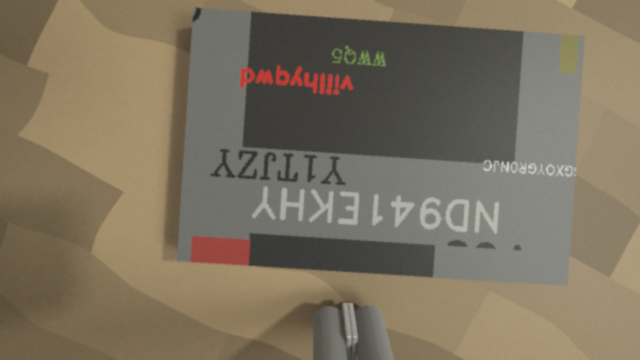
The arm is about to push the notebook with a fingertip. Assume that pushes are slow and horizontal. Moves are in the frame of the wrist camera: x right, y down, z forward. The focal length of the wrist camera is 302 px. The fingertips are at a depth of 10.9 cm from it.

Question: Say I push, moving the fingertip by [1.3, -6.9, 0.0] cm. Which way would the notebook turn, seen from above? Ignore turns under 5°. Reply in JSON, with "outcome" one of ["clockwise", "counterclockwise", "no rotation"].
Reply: {"outcome": "no rotation"}
